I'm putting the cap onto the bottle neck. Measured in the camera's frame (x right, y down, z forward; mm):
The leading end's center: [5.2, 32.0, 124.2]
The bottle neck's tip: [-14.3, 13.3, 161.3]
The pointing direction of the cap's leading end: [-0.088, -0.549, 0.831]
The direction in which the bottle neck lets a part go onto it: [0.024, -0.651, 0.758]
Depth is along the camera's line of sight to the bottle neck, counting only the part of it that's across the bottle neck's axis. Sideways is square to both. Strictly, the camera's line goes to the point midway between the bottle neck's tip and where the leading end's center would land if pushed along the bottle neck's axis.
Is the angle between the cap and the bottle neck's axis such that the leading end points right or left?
Left
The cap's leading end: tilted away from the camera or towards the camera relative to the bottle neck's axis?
Away
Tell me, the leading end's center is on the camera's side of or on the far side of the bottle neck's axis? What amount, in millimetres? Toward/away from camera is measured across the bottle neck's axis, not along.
11.2 mm to the camera's side
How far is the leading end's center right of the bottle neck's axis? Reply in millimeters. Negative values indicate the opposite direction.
+19.7
